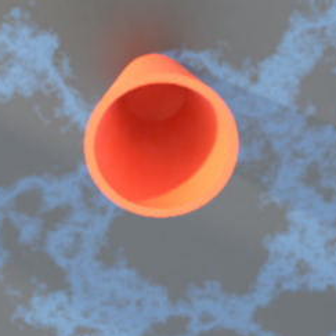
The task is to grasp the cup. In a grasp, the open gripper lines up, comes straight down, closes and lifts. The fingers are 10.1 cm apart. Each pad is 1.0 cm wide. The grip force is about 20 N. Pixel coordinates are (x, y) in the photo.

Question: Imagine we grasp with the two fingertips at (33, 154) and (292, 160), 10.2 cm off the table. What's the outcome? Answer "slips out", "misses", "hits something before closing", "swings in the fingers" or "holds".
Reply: misses
